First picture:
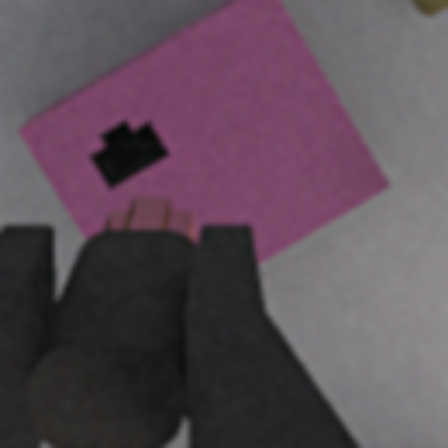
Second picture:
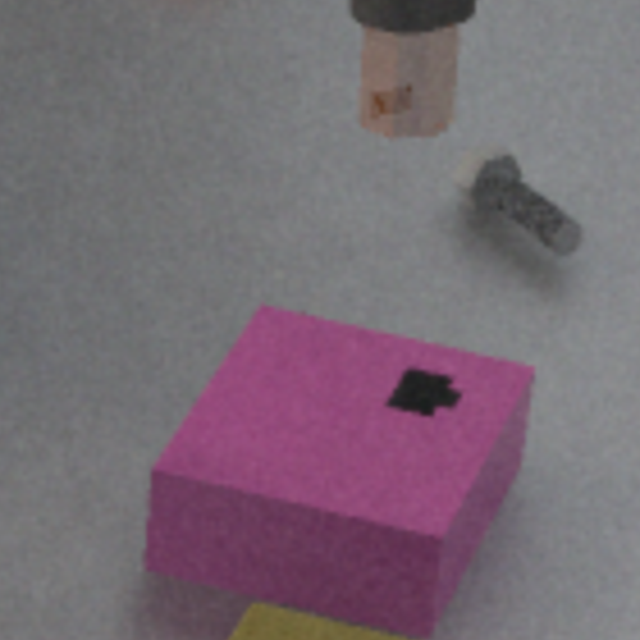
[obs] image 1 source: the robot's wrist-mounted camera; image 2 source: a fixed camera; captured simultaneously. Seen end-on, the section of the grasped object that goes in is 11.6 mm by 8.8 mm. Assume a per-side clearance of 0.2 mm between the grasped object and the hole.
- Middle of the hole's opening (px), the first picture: (129, 155)
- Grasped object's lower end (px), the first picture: (152, 232)
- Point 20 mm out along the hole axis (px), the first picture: (122, 178)
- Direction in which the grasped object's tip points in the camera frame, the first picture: [0.00, -0.21, 0.98]
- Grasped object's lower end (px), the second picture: (405, 124)
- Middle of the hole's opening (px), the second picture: (419, 391)
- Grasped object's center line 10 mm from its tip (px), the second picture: (410, 52)
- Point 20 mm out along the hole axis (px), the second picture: (435, 266)
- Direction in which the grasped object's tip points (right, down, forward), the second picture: [-0.03, 0.87, 0.50]
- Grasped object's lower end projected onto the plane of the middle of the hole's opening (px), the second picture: (375, 393)
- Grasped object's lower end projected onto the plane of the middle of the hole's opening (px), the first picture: (162, 174)

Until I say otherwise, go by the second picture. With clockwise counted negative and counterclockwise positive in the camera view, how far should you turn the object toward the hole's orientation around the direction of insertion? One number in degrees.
+30°

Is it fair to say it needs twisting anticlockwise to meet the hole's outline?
Yes

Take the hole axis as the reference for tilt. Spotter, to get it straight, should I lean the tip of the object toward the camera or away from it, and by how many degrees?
Away from the camera, 8°

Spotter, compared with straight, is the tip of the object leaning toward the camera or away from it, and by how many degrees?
Toward the camera, 8°

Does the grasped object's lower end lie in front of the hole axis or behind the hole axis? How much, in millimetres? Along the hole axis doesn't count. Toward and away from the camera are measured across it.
1.8 mm in front

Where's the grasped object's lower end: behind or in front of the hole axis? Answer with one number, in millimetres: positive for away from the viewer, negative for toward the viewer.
-1.8
